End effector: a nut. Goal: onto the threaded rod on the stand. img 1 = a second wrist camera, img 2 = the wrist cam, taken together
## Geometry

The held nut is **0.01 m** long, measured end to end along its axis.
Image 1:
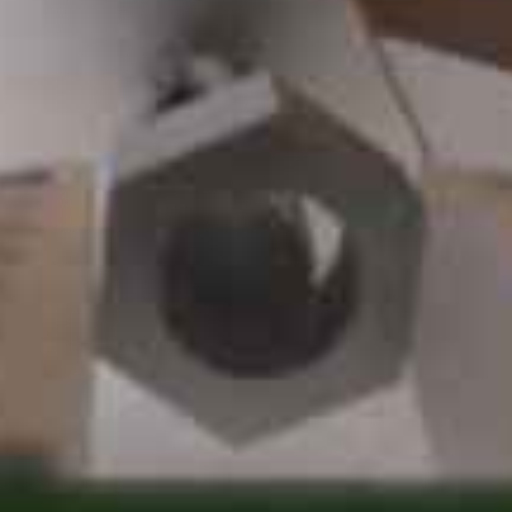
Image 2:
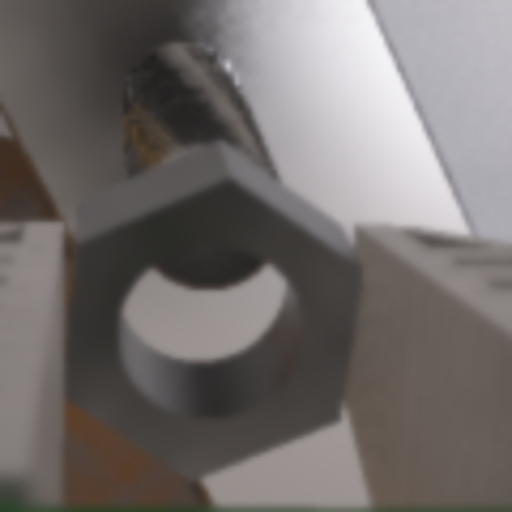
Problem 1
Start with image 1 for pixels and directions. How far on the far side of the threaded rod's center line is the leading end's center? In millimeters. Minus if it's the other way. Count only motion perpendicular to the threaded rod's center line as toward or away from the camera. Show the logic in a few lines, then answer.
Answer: Image 1: leading end at x=247, y=228, threaded rod at x=232, y=276
Image 2: leading end at x=200, y=282, threaded rod at x=210, y=219
Let g be the gap along the axis, d the offset away from image 1's camera, and s the offset to the right in image 1
s ≈ 1.5 mm
In image 1 it looks -3.0 mm out along the axis: 0.37 g + 0.93 d - 0.02 s = -3.0
In image 2 it looks 4.4 mm out along the axis: 0.31 g - 0.95 d - 0.06 s = 4.4
Solving: g = 2.1 mm, d = -4.0 mm
So: -4.0

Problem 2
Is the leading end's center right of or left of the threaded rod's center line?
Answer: Right

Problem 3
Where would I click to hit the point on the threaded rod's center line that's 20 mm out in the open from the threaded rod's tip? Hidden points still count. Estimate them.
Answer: x=253, y=405

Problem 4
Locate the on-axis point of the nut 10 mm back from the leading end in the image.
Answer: x=258, y=284

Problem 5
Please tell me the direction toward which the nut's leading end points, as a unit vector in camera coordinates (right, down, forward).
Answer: [0.01, -0.30, 0.95]

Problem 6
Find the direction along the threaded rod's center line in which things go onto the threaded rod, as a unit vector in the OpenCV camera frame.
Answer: [0.01, -0.30, 0.95]

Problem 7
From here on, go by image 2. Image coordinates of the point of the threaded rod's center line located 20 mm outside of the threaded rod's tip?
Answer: x=234, y=317

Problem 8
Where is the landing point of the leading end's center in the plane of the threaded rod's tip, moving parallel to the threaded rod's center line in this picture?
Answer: x=199, y=273

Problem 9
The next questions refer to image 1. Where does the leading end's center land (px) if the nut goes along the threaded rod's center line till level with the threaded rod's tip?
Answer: x=244, y=218
